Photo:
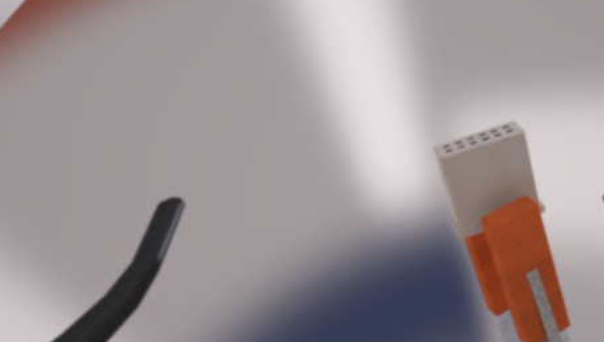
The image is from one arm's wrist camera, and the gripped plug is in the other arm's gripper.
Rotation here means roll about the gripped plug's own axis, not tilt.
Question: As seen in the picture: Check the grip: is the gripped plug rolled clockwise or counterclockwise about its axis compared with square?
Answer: clockwise
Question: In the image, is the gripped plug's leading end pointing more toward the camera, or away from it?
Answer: toward
